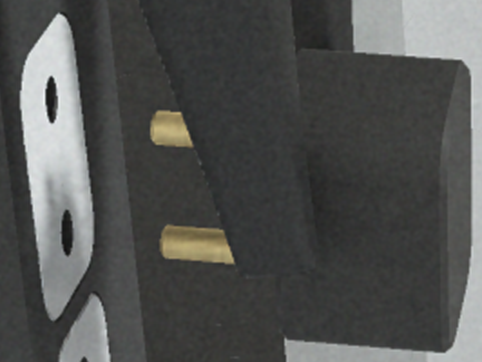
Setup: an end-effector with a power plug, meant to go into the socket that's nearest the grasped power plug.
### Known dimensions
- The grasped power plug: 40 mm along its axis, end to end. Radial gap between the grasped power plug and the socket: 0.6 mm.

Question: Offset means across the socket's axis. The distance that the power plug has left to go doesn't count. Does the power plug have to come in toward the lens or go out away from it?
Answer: out
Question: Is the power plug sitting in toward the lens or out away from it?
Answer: in
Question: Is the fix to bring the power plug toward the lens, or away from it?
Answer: Away from the lens, 5.1 mm.
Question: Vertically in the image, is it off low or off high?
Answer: Low
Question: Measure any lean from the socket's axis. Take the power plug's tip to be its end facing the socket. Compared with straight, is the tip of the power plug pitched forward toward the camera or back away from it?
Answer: The tip is pitched forward toward the camera.
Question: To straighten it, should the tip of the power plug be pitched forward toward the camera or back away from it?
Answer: The tip should be pitched back away from the camera.
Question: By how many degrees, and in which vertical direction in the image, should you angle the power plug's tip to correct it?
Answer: 5° down
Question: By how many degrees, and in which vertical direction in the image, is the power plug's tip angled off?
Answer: 5° up
